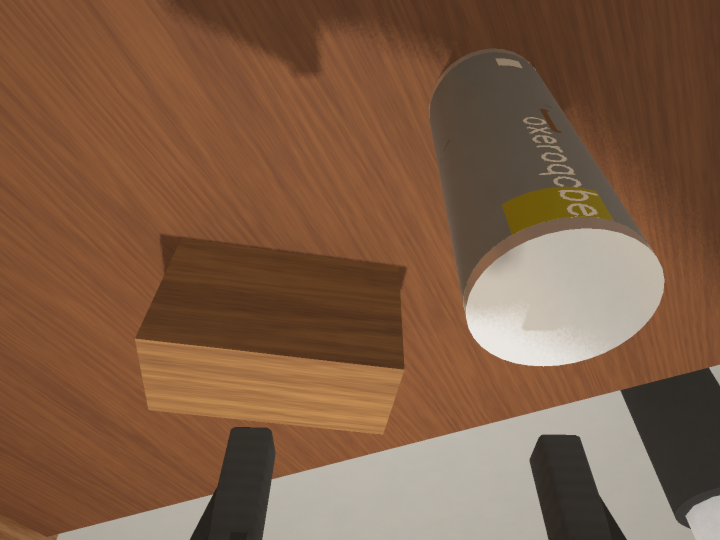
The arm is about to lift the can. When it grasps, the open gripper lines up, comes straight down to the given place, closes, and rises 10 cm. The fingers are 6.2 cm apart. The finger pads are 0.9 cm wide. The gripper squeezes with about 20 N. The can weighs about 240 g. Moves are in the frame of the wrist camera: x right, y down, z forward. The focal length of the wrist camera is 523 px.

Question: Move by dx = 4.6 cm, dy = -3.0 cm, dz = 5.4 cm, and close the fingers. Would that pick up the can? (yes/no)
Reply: no

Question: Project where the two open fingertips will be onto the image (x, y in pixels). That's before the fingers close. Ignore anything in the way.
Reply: (433, 303) and (614, 307)

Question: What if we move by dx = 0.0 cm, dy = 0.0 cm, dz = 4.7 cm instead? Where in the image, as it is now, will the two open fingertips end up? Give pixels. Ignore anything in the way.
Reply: (297, 394) and (486, 399)

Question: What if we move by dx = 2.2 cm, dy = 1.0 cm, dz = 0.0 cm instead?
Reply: (365, 481) and (624, 488)

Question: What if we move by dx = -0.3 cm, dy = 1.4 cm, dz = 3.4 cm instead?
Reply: (282, 450) and (487, 454)

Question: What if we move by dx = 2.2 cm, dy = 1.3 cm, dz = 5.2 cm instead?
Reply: (365, 429) and (548, 433)

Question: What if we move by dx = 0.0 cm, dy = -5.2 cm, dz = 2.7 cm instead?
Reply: (289, 230) and (502, 235)

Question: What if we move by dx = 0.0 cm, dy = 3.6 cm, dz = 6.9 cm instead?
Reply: (304, 477) and (471, 481)

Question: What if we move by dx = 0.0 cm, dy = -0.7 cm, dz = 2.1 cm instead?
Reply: (286, 391) and (508, 396)
